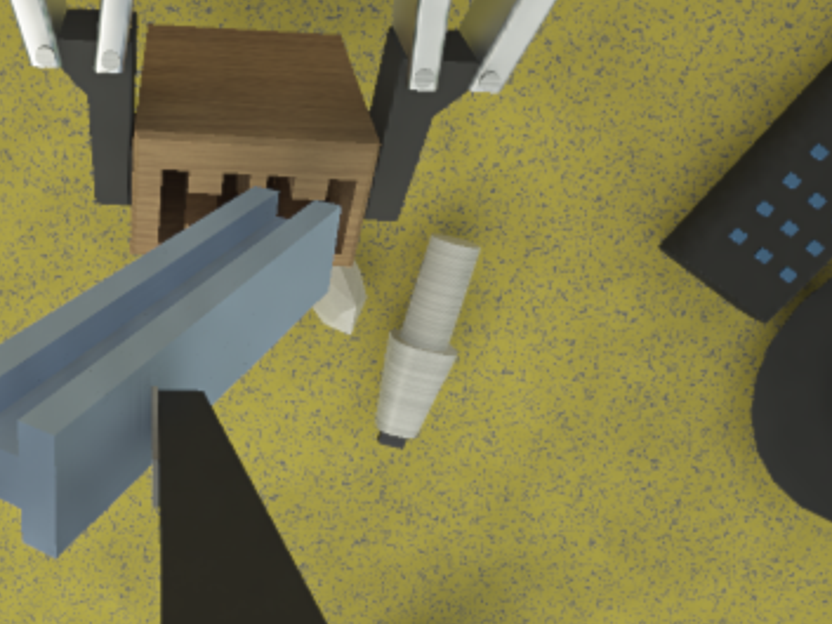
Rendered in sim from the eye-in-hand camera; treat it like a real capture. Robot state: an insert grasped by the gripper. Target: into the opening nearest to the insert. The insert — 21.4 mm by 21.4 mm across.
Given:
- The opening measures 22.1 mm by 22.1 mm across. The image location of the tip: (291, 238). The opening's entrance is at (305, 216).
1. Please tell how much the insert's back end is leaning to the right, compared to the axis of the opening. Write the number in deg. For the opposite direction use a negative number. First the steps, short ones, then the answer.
Tip at (291, 238)
50 mm back along its center line: (187, 320)
If it were straight, that would be at (314, 383)
The difference has a component of 113.2 px to the left
At about 5.27 px/mm, that's 113.2 / 5.27 = 21.5 mm
Its back end leans asin(21.5 / 50) = 25° that way, so its tip points to the right
So: -25
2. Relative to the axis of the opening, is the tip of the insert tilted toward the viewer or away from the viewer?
Away
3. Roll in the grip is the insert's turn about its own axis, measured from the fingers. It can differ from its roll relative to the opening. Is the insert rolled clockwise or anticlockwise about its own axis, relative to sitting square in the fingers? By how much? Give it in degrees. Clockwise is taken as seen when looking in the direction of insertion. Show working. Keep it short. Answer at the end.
Across its tip, its midline runs from (250, 228) to (334, 249)
Square in the fingers, that would run from (250, 230) to (335, 247)
So it's rolled about 3° clockwise
So: 3° clockwise
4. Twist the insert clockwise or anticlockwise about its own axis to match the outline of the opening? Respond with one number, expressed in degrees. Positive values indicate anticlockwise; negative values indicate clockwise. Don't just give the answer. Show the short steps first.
Across its tip, its midline runs from (250, 228) to (334, 249)
Matched to the opening, that would run from (250, 225) to (334, 252)
So it's rolled about 3° anticlockwise
So: -3
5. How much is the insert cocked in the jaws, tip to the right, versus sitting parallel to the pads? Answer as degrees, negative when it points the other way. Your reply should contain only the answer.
32
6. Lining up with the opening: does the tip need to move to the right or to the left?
Right
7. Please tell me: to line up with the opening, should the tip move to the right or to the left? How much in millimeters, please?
4.2 mm right
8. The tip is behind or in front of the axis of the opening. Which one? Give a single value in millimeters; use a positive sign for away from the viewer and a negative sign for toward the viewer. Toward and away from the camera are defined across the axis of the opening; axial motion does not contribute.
-5.9
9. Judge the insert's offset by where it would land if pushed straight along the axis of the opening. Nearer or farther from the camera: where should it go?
farther
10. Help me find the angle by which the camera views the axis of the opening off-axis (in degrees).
32
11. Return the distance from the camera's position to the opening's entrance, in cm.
22.5 cm
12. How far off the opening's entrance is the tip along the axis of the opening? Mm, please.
17.9 mm
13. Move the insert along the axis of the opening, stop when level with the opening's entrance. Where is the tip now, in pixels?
(285, 199)
